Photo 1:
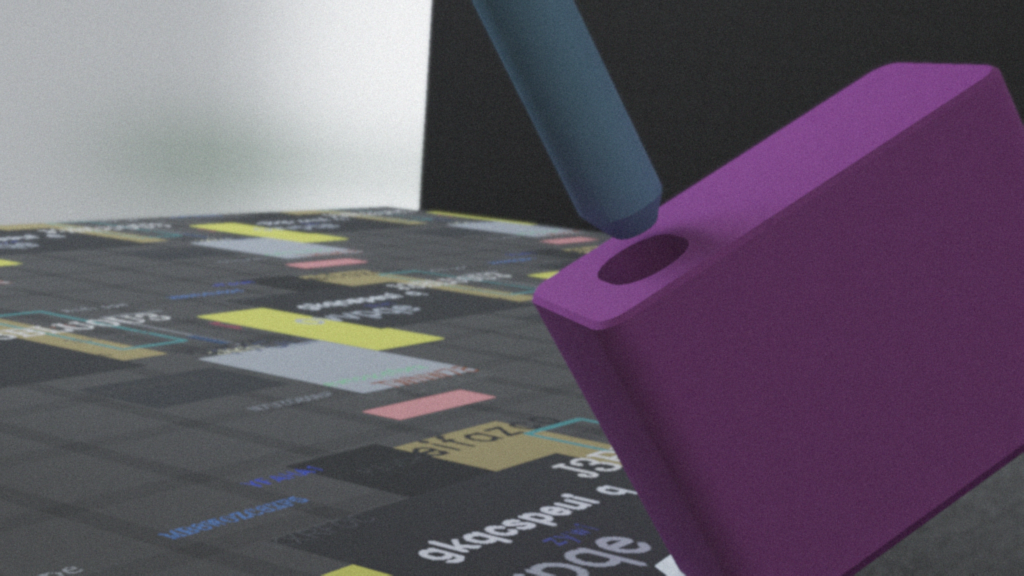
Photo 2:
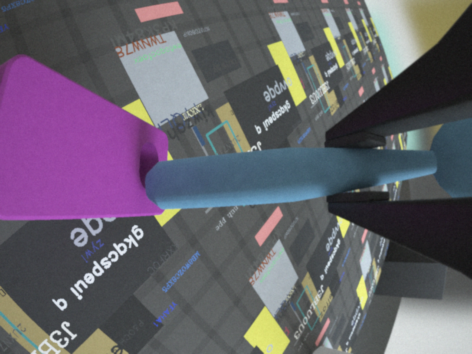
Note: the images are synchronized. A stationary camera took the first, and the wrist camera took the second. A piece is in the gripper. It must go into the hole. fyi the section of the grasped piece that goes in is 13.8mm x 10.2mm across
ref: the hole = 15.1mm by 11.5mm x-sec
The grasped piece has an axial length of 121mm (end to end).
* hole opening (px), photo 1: [642, 259]
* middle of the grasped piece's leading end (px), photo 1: [632, 225]
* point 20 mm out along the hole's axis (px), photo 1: [573, 124]
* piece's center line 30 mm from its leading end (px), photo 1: [535, 26]
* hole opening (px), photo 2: [149, 166]
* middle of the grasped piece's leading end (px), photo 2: [150, 186]
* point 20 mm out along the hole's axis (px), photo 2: [210, 163]
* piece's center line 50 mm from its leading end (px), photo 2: [330, 171]
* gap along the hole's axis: 2 mm
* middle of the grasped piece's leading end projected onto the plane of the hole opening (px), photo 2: [143, 186]
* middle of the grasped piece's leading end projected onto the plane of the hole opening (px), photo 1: [640, 241]
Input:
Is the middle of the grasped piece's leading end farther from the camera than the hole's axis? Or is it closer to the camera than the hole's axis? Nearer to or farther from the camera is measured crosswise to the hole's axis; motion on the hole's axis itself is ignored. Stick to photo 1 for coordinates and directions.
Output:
farther
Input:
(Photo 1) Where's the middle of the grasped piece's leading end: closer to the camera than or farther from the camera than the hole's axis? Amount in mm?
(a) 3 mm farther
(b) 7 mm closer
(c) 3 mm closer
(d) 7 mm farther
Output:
d
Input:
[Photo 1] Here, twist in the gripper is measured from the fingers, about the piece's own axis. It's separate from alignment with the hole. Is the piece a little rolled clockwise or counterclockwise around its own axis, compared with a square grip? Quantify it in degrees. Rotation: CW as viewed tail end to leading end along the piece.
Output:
0°
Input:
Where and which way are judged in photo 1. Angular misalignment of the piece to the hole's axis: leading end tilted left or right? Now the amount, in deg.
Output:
left, 1°
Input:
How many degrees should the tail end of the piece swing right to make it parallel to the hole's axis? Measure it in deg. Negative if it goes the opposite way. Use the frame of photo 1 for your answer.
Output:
-1
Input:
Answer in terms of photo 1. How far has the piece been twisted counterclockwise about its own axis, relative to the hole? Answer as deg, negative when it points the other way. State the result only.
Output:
0
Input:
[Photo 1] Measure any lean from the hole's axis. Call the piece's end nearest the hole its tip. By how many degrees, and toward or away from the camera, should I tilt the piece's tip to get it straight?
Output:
3 degrees, toward the camera.
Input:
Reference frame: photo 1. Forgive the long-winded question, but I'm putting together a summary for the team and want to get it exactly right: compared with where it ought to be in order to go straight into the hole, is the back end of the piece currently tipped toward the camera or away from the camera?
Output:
Toward
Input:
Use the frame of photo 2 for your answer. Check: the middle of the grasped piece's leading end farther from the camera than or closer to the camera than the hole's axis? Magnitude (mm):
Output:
closer, 4 mm
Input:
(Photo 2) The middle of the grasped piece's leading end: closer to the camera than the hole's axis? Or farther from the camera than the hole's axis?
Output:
closer
